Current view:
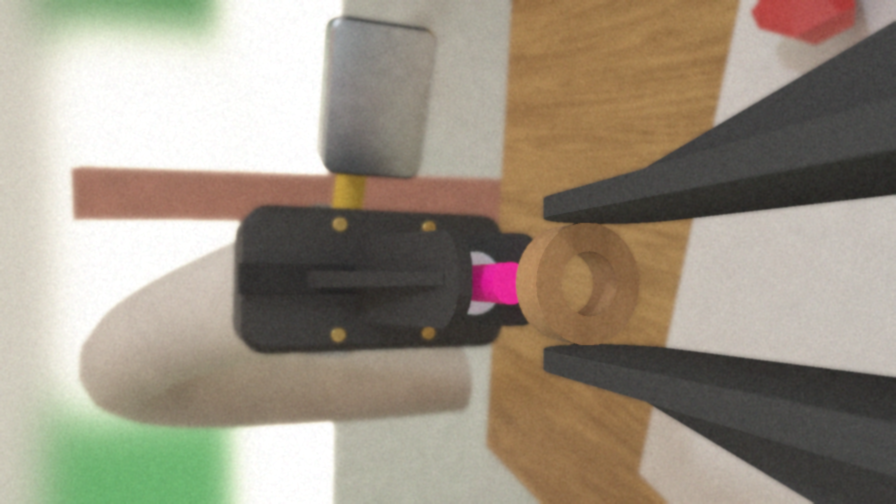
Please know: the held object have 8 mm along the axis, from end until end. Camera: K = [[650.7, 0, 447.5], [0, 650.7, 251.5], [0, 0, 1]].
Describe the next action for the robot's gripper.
It's lined up and straight, so push it straight on.
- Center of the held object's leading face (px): (566, 283)
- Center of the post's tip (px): (511, 283)
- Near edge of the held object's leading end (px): (515, 283)
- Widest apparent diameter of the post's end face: 41 px
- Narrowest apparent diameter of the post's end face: 37 px
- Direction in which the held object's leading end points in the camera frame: [-0.38, 0.04, 0.93]
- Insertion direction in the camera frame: [-0.38, 0.04, 0.93]
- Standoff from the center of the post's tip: 22.8 mm
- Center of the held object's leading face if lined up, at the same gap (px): (566, 283)
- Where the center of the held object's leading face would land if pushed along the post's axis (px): (511, 283)
